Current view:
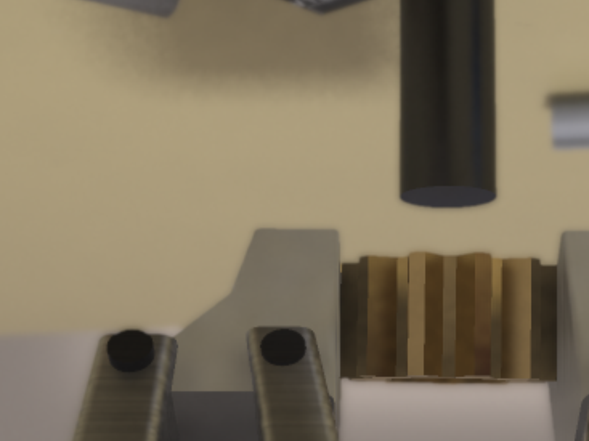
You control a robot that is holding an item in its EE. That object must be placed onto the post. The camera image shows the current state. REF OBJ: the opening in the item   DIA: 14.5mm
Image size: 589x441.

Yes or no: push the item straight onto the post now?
No. Swing the item's rear end 3° towards the camera, pivoting on its leading end. Move the item 4.3 mm towards the camera. Then guide it straight on.
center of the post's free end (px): (448, 197)
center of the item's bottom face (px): (449, 266)
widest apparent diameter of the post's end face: 98 px
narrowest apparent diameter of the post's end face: 23 px
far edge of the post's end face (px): (448, 208)
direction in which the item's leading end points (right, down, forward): [0.01, -1.00, 0.09]
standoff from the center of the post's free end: 7.2 mm
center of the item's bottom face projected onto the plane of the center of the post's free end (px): (448, 206)
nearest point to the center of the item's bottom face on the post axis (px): (448, 259)
